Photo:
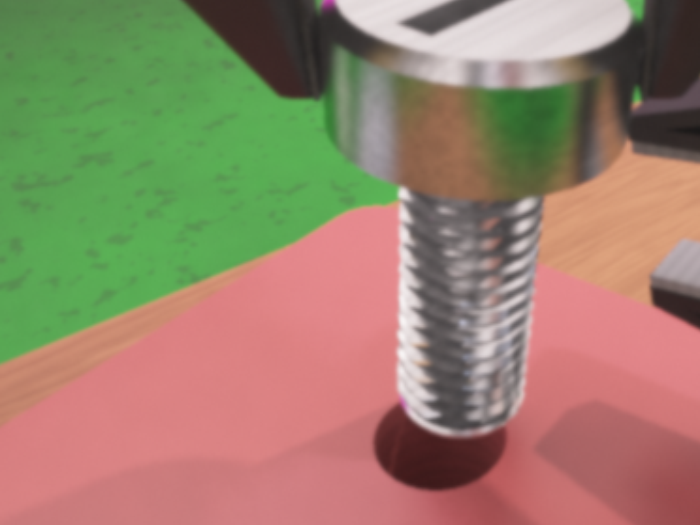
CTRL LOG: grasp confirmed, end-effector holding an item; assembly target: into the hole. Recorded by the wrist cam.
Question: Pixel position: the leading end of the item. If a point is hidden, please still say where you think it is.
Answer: [460, 392]
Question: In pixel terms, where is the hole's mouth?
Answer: [440, 436]
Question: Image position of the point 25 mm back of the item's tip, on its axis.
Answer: [468, 268]
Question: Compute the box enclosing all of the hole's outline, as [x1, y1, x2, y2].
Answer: [373, 389, 506, 490]
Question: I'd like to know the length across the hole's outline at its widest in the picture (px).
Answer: 134
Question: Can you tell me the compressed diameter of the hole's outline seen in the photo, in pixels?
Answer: 100
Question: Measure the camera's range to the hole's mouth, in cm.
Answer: 14.1 cm
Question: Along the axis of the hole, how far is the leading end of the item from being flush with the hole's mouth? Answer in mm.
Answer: 7 mm
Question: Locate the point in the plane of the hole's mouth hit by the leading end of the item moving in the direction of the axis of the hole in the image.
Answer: [461, 422]
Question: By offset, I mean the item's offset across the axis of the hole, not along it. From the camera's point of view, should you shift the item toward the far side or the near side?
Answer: The near side
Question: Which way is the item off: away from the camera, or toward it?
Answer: away
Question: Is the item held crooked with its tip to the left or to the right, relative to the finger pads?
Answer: left
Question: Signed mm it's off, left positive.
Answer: -4 mm
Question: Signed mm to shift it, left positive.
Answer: 4 mm
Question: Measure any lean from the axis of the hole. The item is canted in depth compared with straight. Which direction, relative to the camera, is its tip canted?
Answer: Away from the camera
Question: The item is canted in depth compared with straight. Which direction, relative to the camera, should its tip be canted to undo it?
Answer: Toward the camera
